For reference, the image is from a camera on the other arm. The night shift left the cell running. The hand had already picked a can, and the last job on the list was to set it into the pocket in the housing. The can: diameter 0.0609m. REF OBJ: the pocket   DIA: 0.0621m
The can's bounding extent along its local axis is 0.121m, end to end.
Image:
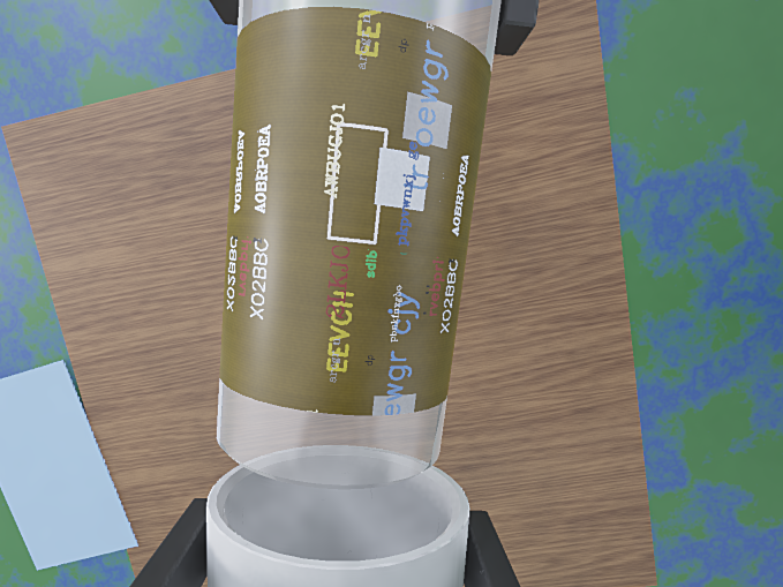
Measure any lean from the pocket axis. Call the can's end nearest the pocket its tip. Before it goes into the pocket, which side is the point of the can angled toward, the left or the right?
It's angled toward the left.
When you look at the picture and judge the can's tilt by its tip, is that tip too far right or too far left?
The tip is too far left.
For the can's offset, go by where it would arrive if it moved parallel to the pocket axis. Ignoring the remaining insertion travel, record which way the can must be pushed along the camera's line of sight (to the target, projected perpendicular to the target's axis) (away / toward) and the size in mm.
Toward, 3.4 mm
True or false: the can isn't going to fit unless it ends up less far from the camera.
True
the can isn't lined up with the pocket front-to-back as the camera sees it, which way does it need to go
forward, toward the camera
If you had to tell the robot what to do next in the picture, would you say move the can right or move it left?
I'd say move it right.
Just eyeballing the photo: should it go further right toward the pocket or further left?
It should go further right.
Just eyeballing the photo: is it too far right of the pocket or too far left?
It's too far left.
